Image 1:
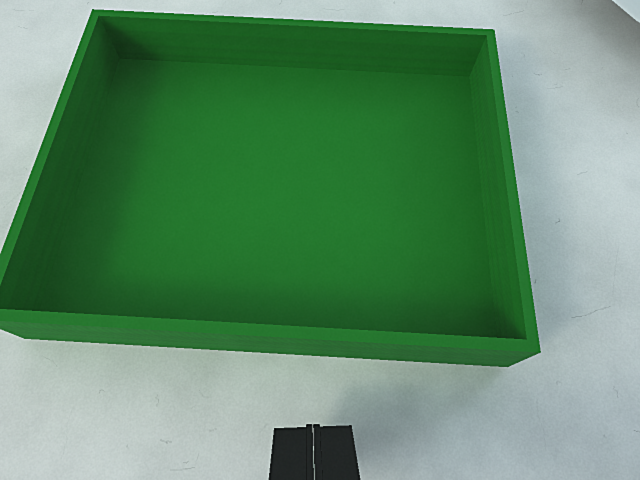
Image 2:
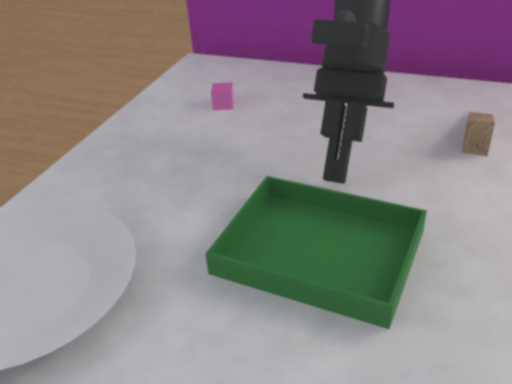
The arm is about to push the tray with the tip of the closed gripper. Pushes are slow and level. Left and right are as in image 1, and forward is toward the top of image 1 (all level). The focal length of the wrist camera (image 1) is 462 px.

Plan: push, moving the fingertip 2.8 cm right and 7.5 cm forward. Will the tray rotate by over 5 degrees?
Yes.

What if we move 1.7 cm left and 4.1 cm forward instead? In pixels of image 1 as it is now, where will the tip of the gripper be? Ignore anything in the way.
(268, 328)

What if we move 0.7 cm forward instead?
(313, 428)

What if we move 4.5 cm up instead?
(313, 453)

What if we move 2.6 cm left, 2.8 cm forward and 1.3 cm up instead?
(234, 356)
